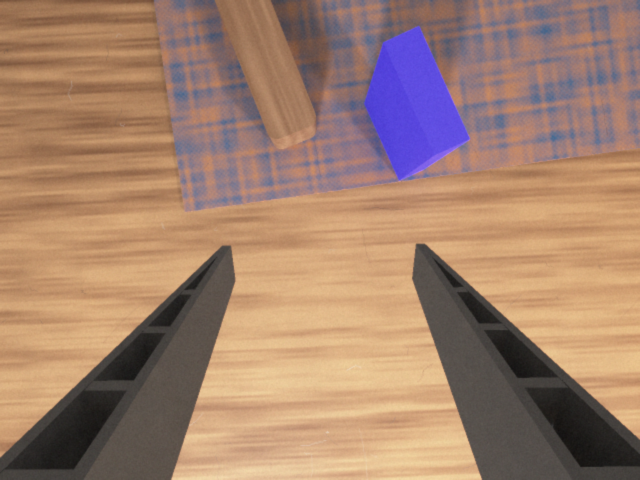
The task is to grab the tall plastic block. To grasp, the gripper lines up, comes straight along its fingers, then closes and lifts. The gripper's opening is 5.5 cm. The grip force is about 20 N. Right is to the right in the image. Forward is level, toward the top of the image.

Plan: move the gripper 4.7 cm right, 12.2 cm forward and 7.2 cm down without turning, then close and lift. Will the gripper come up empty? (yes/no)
yes

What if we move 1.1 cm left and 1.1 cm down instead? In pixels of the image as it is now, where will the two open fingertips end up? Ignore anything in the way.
(208, 261) and (372, 259)

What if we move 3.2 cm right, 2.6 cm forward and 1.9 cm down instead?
(336, 187) and (491, 185)

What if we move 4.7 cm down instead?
(259, 255) and (387, 253)

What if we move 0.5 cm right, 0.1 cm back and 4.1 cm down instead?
(269, 258) and (402, 257)
